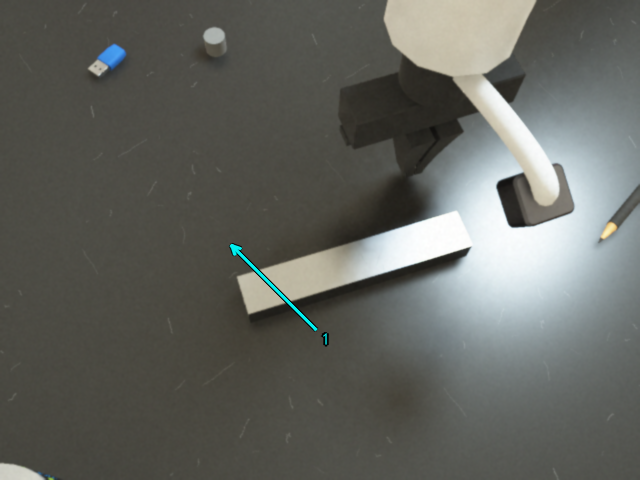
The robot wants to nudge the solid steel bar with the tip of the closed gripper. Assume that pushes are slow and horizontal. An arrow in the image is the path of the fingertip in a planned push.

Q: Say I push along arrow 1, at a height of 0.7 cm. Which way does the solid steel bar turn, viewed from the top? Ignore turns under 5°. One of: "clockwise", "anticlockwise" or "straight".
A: clockwise
